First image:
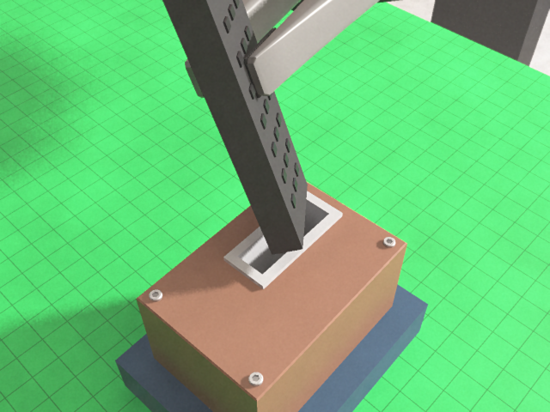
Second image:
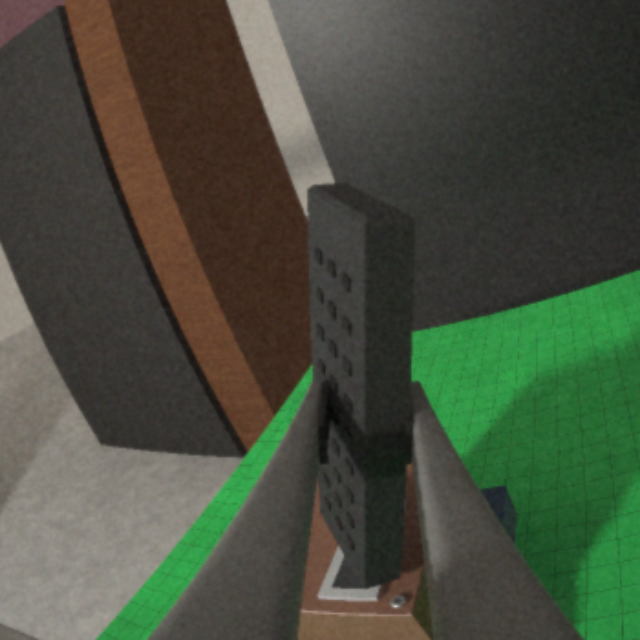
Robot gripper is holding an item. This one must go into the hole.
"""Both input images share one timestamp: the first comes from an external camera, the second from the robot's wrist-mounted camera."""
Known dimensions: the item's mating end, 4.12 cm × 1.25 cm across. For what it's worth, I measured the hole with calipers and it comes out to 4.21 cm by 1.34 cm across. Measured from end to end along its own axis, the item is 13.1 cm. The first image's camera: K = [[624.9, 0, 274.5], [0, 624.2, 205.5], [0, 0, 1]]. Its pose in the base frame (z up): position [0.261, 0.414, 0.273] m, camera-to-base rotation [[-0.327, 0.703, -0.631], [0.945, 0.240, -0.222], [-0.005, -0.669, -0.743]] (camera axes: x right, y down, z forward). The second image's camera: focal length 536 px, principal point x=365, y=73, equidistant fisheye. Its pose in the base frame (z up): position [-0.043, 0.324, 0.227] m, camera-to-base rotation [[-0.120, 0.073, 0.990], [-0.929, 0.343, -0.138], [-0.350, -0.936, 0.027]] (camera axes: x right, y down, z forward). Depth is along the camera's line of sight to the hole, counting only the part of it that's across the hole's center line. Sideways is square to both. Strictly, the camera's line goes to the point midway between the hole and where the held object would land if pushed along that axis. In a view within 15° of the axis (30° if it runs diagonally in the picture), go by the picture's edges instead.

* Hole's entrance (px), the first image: x=284, y=234
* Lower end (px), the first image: x=291, y=220
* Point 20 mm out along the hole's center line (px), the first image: x=285, y=201
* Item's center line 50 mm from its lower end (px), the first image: x=251, y=117
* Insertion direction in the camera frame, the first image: [0.00, 0.67, 0.74]
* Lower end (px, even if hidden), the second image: x=357, y=547
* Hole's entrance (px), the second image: x=365, y=545
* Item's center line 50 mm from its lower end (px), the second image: x=356, y=449
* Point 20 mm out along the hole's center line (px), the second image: x=344, y=512
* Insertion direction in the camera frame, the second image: [0.35, 0.94, -0.03]
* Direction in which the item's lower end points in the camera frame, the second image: [0.00, 1.00, 0.00]
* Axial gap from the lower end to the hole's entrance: 4.7 mm
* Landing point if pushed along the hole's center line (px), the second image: x=362, y=554
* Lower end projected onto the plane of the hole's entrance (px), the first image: x=291, y=227
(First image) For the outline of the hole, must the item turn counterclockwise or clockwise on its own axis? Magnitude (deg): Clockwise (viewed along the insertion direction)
Clockwise, 38°
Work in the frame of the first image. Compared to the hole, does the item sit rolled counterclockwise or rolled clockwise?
Counterclockwise
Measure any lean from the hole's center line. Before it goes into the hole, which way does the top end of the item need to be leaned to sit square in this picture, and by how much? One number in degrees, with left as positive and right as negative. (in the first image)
-18°
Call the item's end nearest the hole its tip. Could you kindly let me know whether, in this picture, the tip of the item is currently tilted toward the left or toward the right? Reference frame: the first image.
The tip is tilted toward the right.
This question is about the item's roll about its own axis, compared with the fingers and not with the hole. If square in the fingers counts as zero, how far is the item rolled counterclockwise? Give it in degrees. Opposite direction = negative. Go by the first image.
23
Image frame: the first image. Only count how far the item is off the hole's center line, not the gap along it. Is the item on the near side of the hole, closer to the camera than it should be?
No
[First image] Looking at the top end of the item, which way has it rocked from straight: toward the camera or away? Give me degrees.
Away from the camera, 10°
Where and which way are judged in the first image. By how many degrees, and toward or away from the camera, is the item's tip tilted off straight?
10 degrees, toward the camera.
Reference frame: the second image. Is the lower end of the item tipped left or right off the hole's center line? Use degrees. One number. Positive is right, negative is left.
-18
